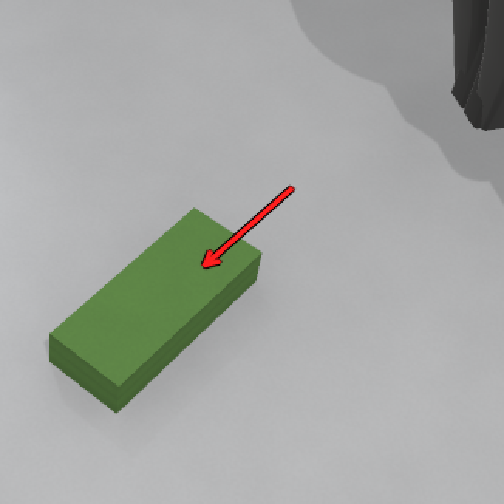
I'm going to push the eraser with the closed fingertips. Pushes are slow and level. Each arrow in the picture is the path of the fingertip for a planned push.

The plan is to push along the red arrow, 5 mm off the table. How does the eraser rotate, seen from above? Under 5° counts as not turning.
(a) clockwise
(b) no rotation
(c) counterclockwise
b
